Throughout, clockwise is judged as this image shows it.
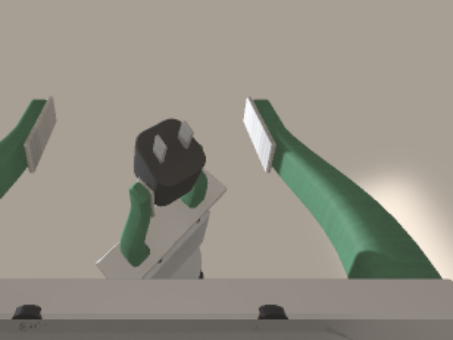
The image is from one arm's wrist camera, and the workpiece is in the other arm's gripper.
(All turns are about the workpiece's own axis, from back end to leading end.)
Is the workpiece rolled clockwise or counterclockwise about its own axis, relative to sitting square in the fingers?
Clockwise
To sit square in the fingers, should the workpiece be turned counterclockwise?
Yes
